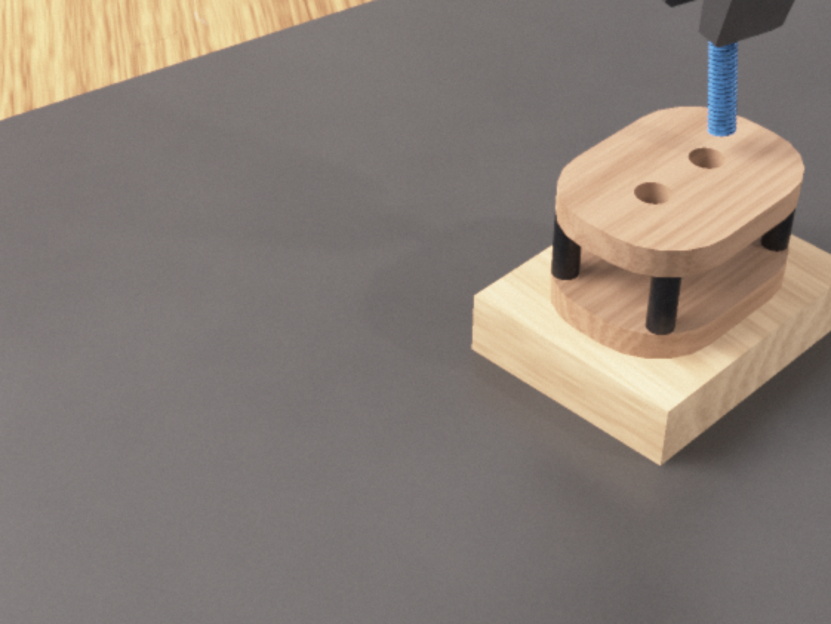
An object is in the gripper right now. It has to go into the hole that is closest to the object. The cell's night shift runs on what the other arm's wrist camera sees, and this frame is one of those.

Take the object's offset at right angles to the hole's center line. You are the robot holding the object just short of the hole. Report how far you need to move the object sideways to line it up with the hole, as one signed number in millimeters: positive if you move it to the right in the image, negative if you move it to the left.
-1.9 mm
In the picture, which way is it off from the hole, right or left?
right
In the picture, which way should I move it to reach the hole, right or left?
left
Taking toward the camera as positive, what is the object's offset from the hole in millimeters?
-2.0 mm
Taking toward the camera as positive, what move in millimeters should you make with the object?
2.0 mm
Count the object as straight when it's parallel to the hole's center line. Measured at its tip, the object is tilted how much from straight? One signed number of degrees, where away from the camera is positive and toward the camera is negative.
-8°
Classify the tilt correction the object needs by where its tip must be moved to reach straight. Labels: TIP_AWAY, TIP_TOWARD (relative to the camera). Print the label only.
TIP_AWAY
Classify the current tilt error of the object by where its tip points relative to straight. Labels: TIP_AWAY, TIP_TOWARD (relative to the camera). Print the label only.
TIP_TOWARD
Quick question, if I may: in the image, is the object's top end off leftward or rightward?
It is off 7° leftward.
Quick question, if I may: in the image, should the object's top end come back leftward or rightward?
It should come back 7° rightward.
